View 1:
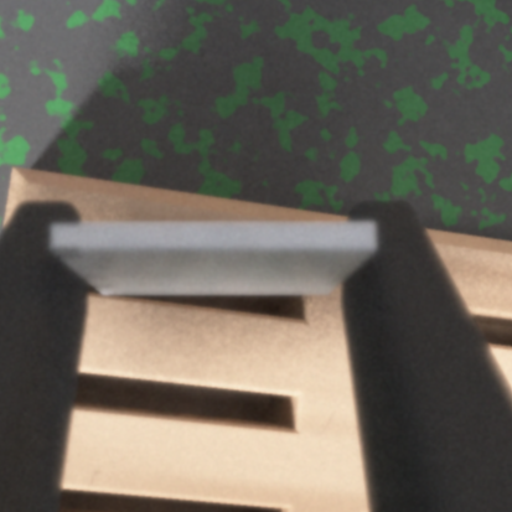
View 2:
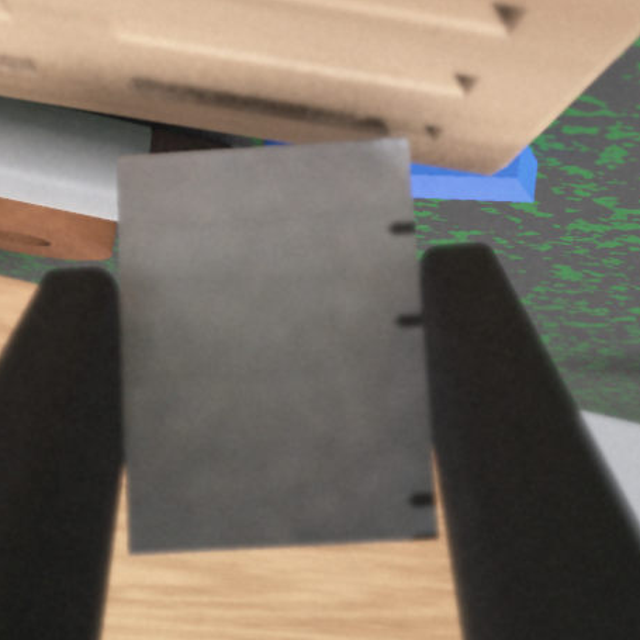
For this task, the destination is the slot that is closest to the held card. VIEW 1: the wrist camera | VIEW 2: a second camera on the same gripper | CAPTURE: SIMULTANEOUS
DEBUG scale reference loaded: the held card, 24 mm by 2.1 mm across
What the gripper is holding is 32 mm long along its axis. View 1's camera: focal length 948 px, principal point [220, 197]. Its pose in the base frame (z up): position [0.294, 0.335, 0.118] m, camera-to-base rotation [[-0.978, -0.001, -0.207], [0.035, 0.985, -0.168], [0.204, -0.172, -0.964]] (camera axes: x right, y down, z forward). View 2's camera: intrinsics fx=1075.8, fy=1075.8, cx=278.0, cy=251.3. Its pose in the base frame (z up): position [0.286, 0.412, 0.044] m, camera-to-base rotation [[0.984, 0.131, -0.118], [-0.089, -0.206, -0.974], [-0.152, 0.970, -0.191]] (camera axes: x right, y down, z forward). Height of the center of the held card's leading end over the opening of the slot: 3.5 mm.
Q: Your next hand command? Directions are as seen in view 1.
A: Swing the held card's tail end 12° right, pivoting on its leading end. Turn it 6° clockwise, as seen from its tail end. Shift the held card 1 mm left. Then guide it straight in.
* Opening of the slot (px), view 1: [197, 289]
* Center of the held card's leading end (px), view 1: [215, 284]
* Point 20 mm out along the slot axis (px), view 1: [237, 272]
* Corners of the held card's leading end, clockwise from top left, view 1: [103, 274], [327, 274], [327, 294], [103, 294]
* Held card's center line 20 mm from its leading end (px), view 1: [214, 258]
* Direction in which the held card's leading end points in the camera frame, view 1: [0.00, 0.20, 0.98]
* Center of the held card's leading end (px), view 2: [262, 149]
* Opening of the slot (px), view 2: [283, 110]
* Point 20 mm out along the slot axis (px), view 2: [245, 347]
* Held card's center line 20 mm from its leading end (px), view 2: [275, 391]
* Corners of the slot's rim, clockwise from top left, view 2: [130, 77], [438, 128], [429, 141], [133, 92]
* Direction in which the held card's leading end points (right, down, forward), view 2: [-0.05, -0.98, 0.18]
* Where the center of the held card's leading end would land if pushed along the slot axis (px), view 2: [268, 109]
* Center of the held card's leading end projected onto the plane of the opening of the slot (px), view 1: [209, 287]
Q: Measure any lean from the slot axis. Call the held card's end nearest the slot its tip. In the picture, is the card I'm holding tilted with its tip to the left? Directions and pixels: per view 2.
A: Yes
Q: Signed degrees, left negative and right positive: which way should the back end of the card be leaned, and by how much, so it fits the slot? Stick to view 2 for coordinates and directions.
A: -12°
